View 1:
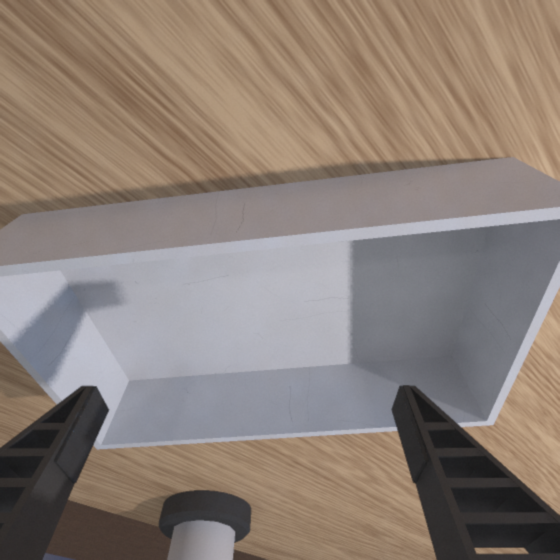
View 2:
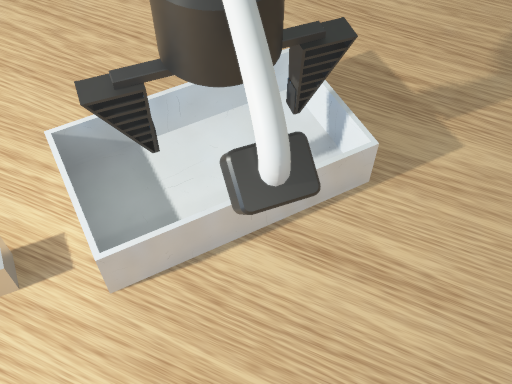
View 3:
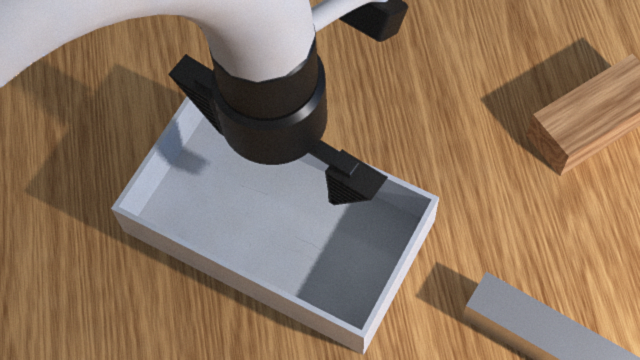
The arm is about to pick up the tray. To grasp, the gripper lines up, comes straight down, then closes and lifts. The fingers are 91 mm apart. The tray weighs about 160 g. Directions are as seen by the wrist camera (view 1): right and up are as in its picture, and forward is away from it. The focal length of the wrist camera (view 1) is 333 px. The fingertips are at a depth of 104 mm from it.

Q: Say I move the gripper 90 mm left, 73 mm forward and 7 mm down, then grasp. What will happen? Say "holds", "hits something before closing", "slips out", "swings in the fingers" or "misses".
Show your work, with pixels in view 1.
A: Open fingertips: (6, 362) and (177, 362)
Their height above the table: 19 mm
Way in: clear.
The fingers overlap it by 25 mm from their tips.
Width at the pads: 5 mm
Once gripped, the pads press on it head-on.
Weight: about 160 g
Center of mass: (272, 315), 103 mm horizontally from the middle of where it's gripped
The pads can hold that.
Answer: holds
